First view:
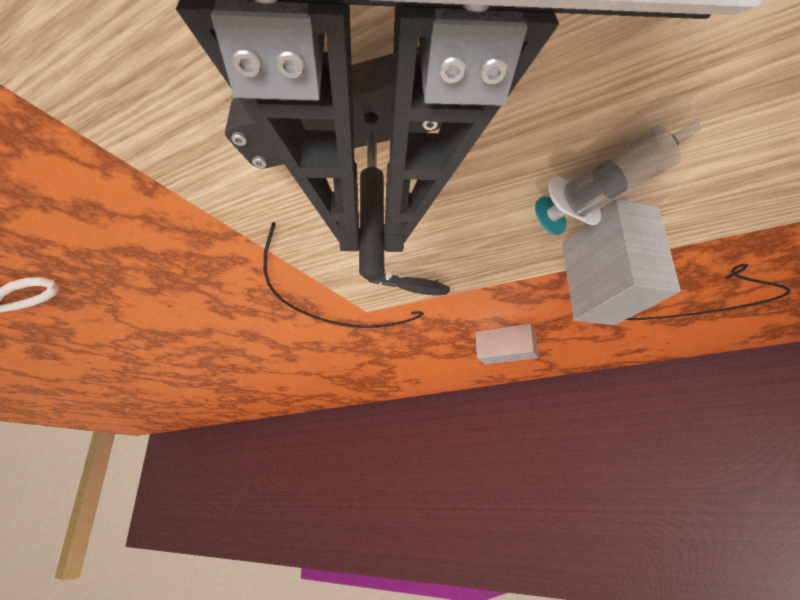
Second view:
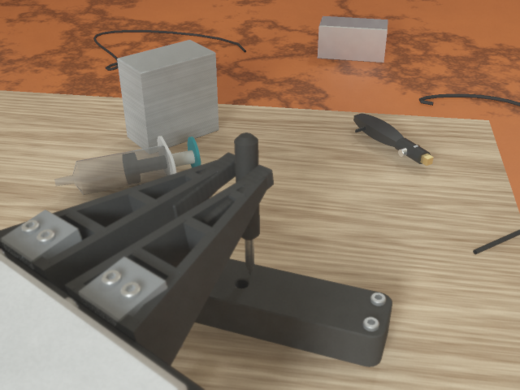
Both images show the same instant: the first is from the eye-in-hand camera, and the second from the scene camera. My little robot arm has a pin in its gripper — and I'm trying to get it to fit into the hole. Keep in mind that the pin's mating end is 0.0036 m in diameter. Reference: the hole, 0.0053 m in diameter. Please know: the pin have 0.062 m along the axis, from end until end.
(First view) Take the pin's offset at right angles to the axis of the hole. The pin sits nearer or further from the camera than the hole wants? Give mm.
Further, 5.5 mm.
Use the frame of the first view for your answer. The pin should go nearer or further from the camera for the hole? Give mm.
Nearer, 5.5 mm.
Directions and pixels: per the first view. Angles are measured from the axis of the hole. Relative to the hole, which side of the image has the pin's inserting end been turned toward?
Left
